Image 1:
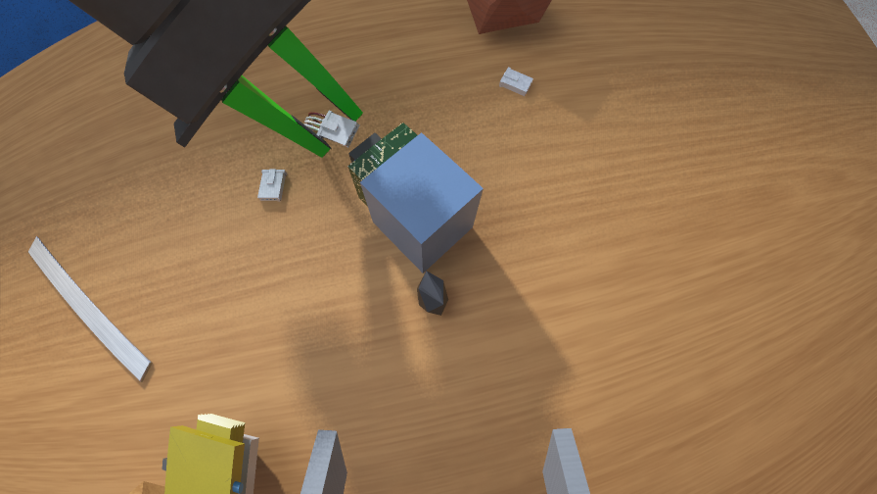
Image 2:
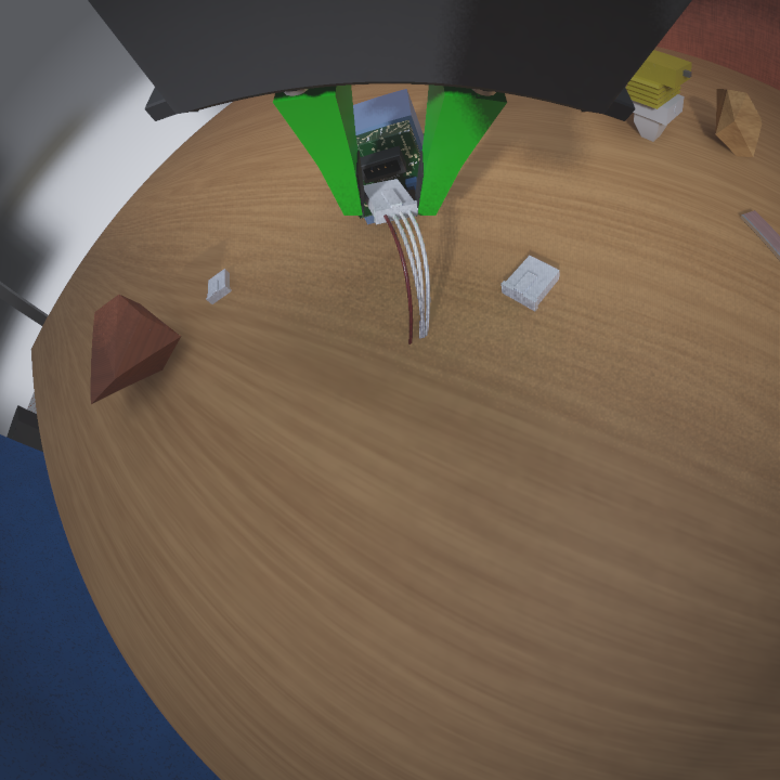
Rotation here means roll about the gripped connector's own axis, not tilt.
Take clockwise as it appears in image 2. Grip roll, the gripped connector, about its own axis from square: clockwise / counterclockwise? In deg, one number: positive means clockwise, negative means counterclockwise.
-1.2
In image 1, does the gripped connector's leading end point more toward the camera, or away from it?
Toward
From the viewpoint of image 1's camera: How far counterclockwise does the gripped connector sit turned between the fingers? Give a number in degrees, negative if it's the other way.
-1.2
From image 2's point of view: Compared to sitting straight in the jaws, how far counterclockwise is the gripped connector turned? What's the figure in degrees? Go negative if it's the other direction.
1.2
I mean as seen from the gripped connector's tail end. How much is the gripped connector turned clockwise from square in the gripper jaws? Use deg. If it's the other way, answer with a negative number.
-1.2
